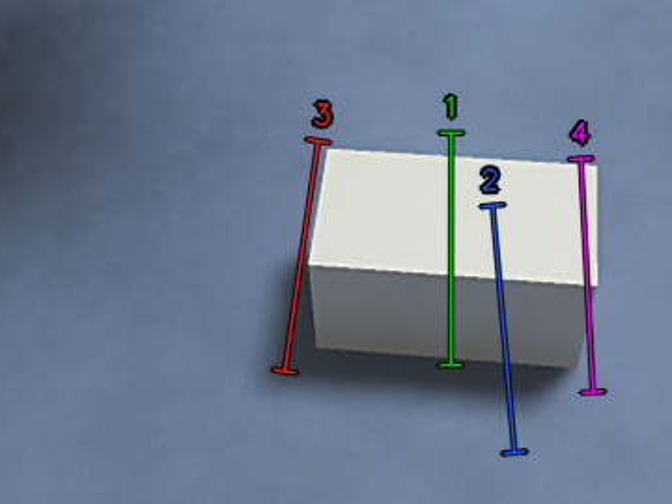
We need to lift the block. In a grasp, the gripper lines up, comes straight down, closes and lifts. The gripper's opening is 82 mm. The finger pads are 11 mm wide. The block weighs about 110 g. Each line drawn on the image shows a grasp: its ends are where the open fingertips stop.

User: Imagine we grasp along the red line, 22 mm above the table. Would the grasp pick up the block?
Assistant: No.
